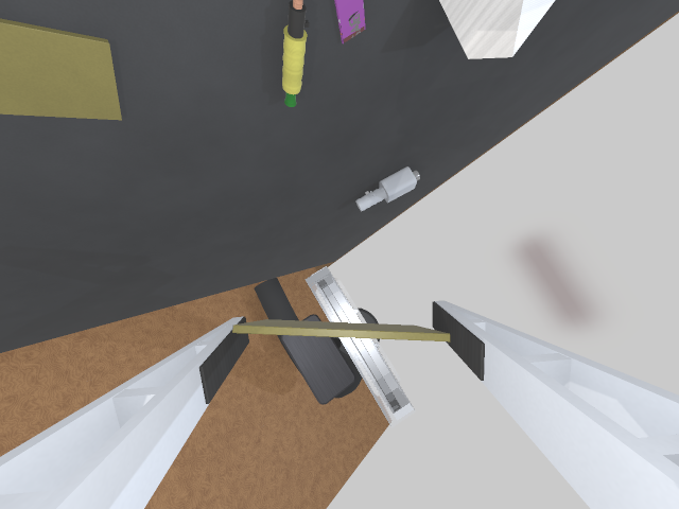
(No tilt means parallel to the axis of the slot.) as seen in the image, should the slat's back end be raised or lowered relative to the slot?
it should be raised.

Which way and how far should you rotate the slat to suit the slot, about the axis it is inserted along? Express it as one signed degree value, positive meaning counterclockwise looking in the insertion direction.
-56°

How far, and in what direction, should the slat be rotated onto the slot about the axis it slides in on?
56 degrees clockwise

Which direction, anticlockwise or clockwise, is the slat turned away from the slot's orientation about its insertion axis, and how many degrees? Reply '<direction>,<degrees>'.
anticlockwise,56

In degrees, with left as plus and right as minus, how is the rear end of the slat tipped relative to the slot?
-3°

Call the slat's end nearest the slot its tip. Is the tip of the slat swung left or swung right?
It's swung left.

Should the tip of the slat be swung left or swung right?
It should be swung right.

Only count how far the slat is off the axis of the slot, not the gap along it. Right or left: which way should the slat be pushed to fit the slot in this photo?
It should be pushed to the right.

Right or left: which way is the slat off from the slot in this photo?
It's off to the left.

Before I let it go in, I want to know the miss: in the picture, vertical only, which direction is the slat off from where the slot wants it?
Up

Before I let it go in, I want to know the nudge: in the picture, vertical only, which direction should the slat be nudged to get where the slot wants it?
Down

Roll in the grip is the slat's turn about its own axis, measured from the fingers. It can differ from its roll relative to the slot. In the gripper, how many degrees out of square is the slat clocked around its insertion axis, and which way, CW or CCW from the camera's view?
7° CW

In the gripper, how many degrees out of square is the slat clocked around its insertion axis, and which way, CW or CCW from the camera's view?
7° CW
